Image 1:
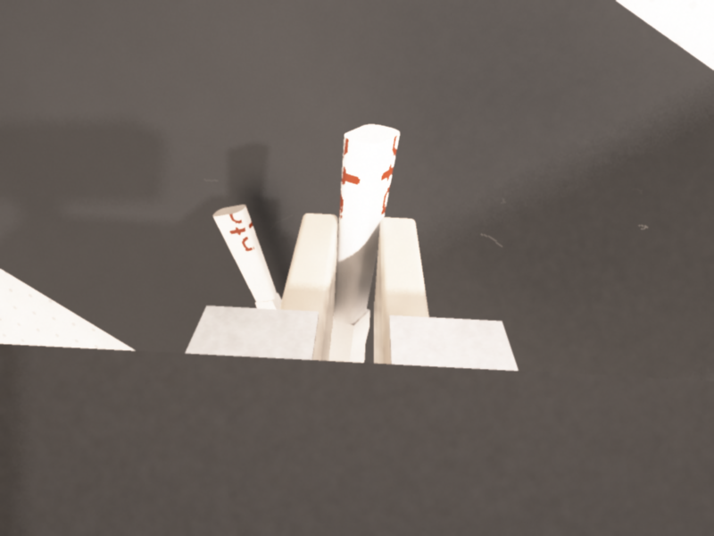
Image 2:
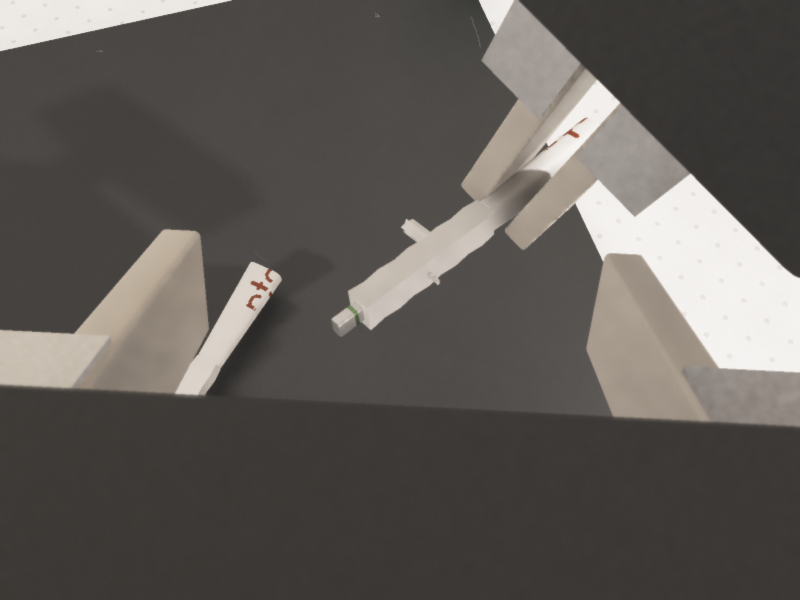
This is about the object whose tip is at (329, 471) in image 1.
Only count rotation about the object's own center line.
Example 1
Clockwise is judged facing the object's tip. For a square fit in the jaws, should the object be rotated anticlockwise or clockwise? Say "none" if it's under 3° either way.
clockwise
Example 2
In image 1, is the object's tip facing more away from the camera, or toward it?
away
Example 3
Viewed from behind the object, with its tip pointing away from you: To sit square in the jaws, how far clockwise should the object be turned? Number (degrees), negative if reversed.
-26
